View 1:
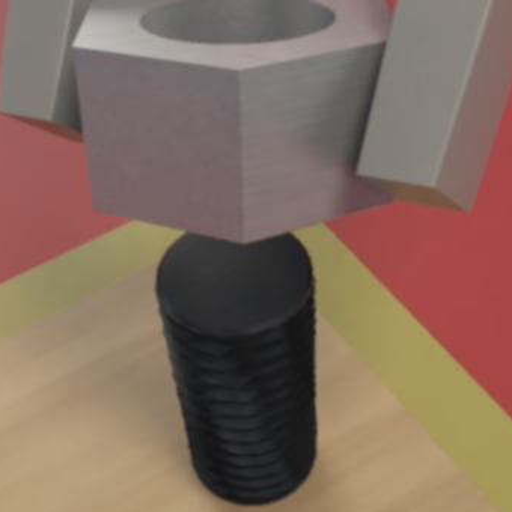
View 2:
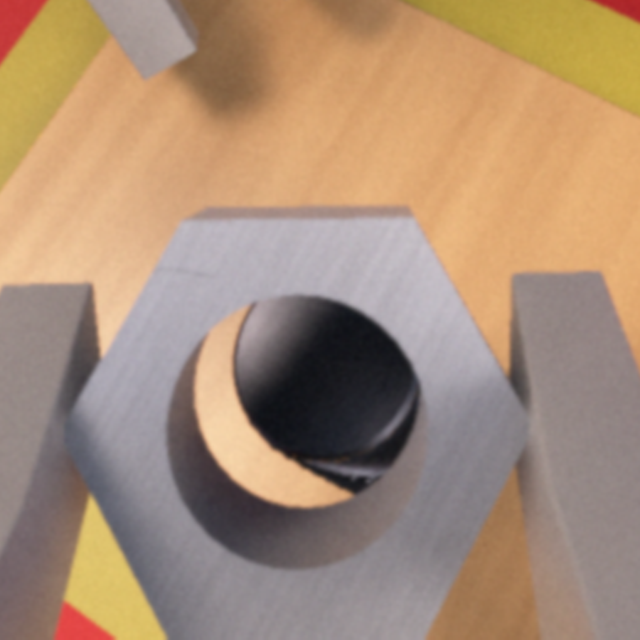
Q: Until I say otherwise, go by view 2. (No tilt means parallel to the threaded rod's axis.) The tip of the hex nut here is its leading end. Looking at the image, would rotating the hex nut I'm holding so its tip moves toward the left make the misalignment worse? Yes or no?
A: Yes

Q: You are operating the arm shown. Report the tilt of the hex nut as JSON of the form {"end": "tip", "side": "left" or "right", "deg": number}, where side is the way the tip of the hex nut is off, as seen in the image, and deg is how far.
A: {"end": "tip", "side": "left", "deg": 7}

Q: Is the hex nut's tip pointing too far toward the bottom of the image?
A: No

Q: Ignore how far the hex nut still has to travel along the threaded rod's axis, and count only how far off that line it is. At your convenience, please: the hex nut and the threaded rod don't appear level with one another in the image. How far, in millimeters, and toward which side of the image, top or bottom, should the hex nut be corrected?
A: Toward the top, 5.4 mm
